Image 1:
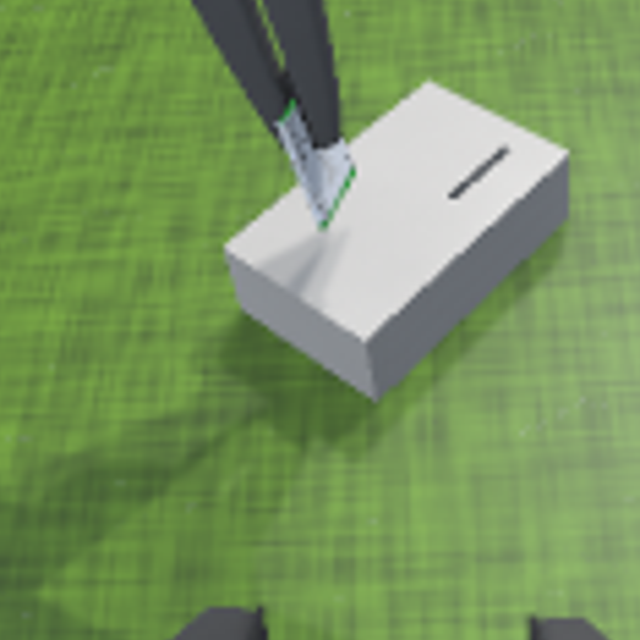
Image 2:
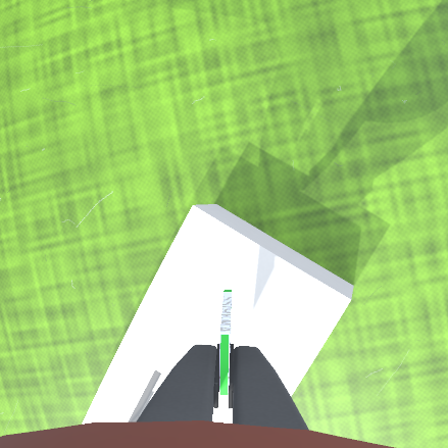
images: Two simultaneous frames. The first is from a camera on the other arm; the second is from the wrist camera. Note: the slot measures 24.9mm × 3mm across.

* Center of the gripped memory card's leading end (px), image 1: (338, 200)
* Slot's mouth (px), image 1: (479, 172)
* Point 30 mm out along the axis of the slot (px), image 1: (474, 88)
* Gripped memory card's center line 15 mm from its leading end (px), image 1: (320, 153)
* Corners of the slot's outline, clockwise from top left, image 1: (446, 195), (504, 145), (512, 149), (454, 200)
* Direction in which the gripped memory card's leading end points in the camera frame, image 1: [0.21, 0.71, 0.67]
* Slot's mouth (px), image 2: (143, 402)
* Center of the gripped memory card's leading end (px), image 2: (226, 332)
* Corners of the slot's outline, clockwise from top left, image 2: (155, 369), (163, 374), (131, 434), (124, 428)
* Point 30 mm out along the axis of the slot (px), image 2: (101, 439)
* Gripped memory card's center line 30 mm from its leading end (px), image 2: (224, 381)
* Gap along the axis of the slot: 13.4 mm
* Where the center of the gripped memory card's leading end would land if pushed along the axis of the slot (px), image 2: (238, 321)
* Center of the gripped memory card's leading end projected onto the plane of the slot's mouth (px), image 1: (345, 236)

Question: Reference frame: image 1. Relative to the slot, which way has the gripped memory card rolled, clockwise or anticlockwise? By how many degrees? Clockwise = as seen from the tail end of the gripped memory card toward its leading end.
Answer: Anticlockwise, 27°

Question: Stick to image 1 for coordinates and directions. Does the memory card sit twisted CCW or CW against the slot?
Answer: It sits twisted 27° CCW.

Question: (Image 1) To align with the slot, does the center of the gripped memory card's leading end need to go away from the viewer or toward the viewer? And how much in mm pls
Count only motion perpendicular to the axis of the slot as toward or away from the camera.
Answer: Away, 17.9 mm

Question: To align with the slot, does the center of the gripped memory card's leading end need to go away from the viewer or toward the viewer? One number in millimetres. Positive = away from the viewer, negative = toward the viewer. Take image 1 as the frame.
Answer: 17.9

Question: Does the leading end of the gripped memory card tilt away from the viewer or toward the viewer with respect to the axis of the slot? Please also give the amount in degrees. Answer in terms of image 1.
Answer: Toward, 11°

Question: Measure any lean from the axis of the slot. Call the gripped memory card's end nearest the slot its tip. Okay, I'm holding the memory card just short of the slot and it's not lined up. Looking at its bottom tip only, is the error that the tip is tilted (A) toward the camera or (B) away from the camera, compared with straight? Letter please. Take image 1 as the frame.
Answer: A

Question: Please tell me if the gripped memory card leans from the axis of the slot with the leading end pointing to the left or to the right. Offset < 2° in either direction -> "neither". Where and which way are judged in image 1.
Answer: Right

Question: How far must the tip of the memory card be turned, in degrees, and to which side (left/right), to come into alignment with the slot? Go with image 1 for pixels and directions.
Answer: 10 degrees, left

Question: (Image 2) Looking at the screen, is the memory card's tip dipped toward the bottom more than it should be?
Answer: No

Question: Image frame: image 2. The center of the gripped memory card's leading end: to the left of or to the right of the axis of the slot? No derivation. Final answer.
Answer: Right

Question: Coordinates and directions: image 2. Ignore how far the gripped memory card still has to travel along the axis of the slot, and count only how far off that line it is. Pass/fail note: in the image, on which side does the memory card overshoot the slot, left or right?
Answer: Right
